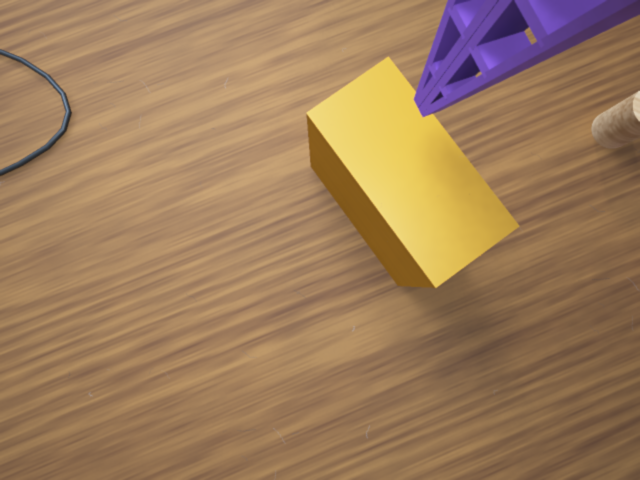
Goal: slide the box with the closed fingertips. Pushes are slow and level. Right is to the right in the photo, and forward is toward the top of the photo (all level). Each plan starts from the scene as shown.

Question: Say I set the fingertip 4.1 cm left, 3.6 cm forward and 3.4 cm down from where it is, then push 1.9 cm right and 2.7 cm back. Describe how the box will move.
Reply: It slides along with almost no turn.

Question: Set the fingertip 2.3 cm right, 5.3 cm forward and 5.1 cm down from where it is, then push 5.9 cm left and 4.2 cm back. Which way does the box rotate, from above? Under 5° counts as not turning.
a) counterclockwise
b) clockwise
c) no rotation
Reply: a

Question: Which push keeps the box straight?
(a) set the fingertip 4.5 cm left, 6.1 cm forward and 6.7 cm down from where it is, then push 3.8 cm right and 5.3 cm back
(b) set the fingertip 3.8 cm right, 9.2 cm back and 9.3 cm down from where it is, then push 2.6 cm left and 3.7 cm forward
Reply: (b)

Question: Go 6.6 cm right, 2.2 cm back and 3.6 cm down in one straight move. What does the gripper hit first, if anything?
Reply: Nothing
